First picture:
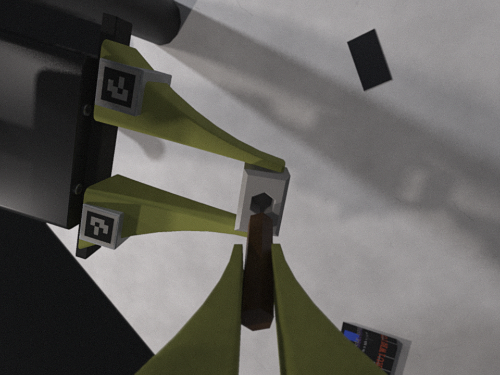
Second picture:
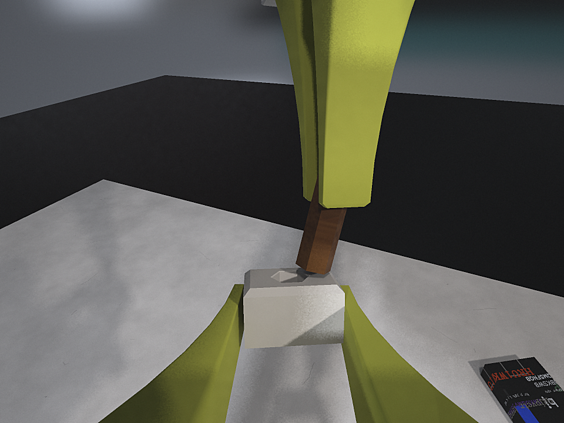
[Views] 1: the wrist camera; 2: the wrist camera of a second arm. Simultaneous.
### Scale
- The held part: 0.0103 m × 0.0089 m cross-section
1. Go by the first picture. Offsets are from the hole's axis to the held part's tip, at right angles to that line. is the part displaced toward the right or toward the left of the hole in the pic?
toward the left
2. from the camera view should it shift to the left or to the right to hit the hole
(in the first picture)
to the right
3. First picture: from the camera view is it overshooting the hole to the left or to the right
to the left
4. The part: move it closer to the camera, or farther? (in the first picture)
Closer
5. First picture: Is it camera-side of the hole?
No.
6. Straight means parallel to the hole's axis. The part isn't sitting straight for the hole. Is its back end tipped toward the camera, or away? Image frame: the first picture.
Away
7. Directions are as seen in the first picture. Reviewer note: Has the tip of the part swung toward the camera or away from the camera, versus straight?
The tip has swung 13.6° toward the camera.
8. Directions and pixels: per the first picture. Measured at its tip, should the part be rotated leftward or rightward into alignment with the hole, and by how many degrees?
Leftward, 3.4°
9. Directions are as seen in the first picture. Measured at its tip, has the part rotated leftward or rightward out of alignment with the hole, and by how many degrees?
Rightward, 3.4°
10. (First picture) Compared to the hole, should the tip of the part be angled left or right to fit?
Left.
